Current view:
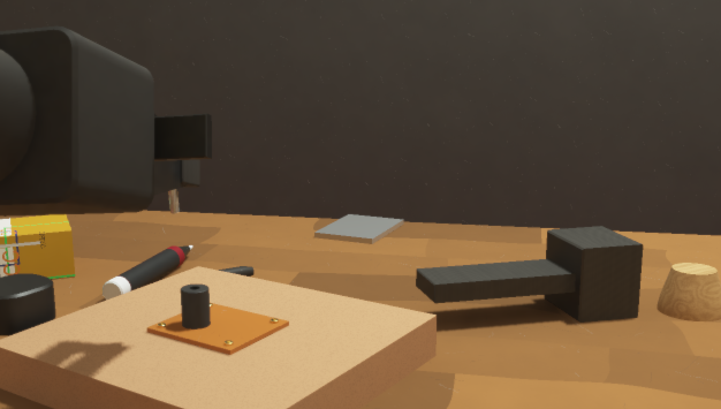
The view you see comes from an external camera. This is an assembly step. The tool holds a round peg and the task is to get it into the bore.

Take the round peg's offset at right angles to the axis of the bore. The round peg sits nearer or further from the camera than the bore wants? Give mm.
Nearer, 7.1 mm.
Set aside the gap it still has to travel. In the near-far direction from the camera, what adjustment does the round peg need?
Move it farther from the camera.
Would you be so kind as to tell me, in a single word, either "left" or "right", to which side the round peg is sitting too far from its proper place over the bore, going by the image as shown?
left
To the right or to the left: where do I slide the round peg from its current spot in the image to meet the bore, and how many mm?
To the right, 8.0 mm
